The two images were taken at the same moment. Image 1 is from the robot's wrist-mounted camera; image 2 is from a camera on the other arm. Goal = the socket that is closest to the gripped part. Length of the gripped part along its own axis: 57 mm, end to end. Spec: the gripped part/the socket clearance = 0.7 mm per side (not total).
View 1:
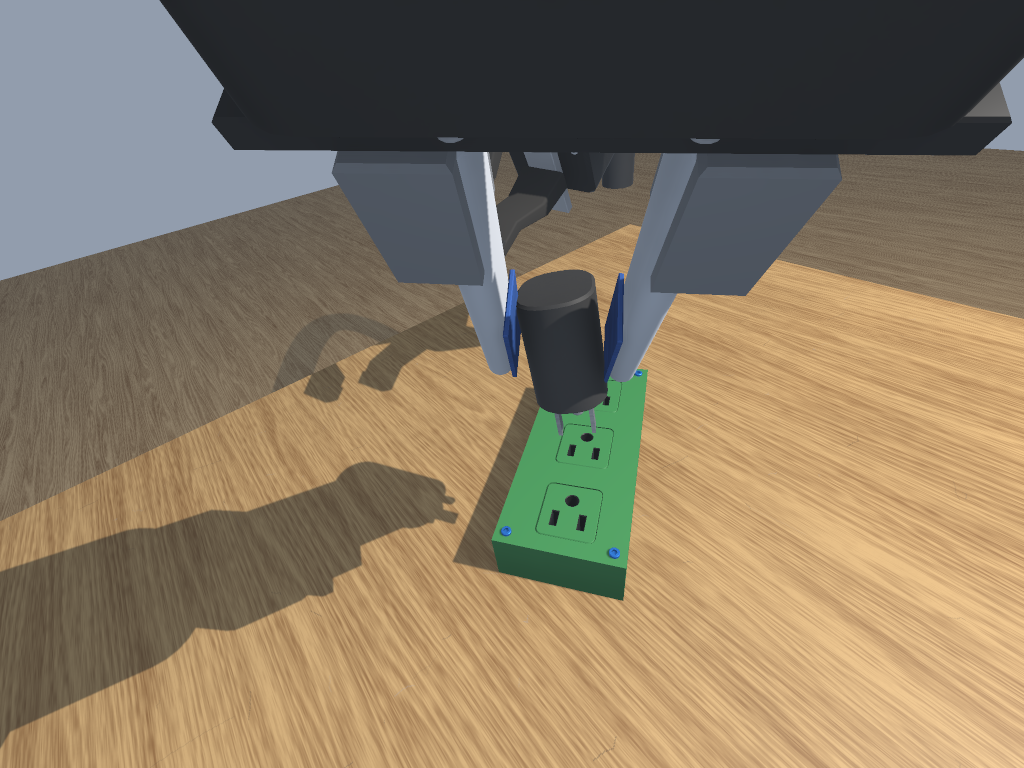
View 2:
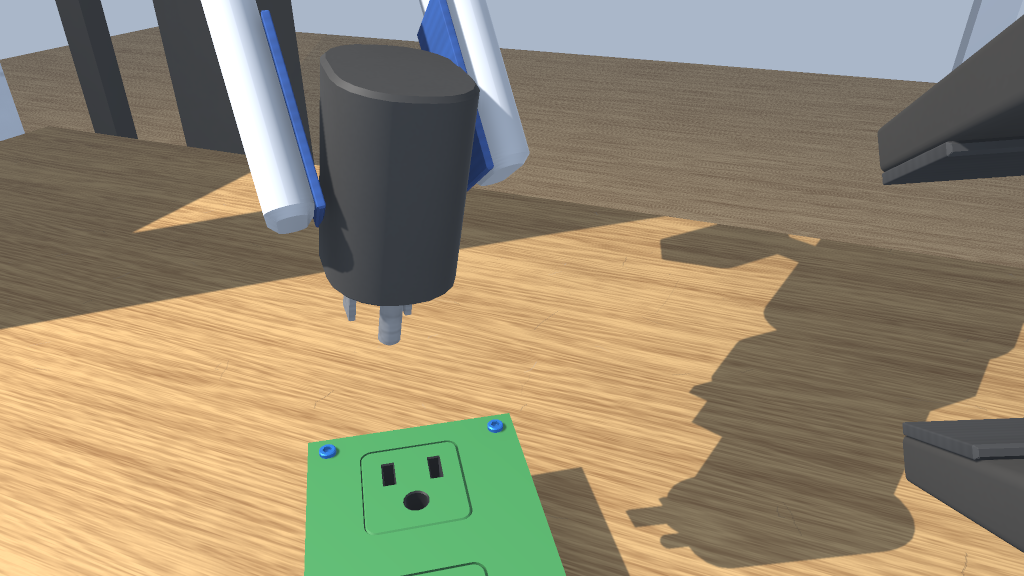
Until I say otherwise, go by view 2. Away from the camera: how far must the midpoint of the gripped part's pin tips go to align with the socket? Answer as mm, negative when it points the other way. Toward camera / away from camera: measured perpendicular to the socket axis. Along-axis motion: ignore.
+4.3
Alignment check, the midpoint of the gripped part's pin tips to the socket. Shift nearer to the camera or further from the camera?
further
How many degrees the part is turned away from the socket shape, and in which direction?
10° counterclockwise
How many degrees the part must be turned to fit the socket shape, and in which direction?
10° clockwise
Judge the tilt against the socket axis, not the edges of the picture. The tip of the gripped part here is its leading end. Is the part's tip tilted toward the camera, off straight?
No.
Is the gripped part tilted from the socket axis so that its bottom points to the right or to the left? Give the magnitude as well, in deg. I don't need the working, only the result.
8° left
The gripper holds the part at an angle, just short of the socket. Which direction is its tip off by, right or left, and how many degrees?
Left, 8 degrees
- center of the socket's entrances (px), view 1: [569, 510]
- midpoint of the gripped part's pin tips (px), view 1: [577, 421]
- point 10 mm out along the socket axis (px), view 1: [569, 497]
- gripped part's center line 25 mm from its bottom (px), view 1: [568, 368]
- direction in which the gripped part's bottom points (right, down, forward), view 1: [0.21, 0.83, 0.52]
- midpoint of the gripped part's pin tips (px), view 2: [382, 324]
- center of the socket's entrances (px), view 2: [414, 484]
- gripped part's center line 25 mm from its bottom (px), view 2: [389, 225]
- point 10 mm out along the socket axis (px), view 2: [411, 456]
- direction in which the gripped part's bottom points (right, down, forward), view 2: [-0.15, 0.84, 0.53]
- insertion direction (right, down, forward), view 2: [-0.01, 0.87, 0.50]
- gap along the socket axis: 54.2 mm
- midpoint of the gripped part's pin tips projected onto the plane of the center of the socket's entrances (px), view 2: [400, 498]
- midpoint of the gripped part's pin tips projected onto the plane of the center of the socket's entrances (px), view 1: [579, 505]
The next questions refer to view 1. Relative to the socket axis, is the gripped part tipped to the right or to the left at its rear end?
left
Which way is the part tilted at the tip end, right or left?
Right
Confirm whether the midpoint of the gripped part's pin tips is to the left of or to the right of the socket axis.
right
